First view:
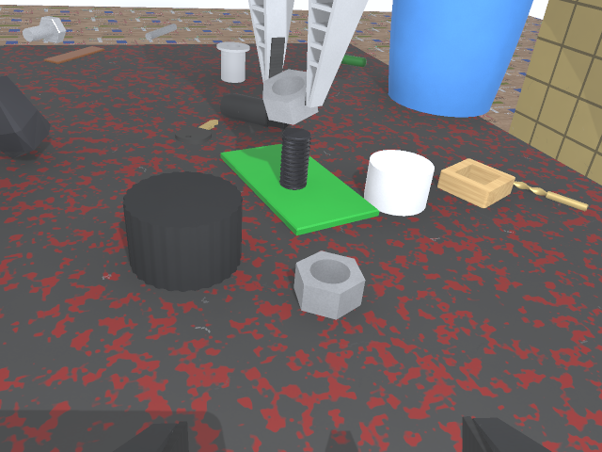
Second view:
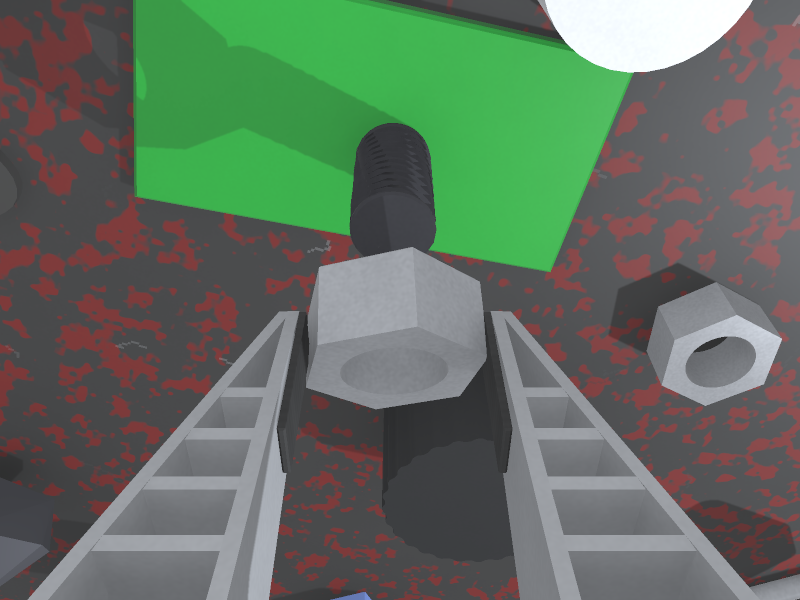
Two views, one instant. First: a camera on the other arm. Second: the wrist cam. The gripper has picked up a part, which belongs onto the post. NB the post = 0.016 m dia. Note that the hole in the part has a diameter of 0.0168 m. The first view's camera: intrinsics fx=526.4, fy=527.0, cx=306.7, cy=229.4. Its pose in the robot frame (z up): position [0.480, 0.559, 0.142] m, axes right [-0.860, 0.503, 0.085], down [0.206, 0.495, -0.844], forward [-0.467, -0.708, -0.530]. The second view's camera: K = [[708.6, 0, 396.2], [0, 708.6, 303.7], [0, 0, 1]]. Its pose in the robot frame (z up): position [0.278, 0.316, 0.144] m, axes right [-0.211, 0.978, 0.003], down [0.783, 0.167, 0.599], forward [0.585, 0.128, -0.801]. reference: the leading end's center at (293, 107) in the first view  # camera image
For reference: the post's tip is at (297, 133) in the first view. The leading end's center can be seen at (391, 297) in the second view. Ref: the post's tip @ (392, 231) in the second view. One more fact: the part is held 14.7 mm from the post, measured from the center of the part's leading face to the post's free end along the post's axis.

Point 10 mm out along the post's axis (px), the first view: (298, 115)
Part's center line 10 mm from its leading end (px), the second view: (393, 351)
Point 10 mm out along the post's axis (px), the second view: (392, 262)
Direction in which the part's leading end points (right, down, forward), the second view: [-0.04, -0.86, 0.51]
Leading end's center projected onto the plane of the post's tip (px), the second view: (391, 249)
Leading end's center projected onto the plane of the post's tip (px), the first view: (291, 134)
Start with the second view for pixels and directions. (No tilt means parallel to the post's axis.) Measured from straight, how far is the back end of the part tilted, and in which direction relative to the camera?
22°, away from the camera
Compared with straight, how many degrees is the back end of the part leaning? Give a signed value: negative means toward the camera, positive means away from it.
+22°
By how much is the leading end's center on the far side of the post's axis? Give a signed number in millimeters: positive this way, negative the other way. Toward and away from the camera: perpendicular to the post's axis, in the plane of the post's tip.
4
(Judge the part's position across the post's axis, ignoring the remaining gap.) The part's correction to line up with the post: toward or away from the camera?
Toward
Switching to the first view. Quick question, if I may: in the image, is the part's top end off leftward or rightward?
It is off 15° leftward.
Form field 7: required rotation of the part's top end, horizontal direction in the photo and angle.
Right, 15°
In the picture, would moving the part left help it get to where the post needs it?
No
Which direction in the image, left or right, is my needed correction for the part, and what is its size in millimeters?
Right, 3 mm
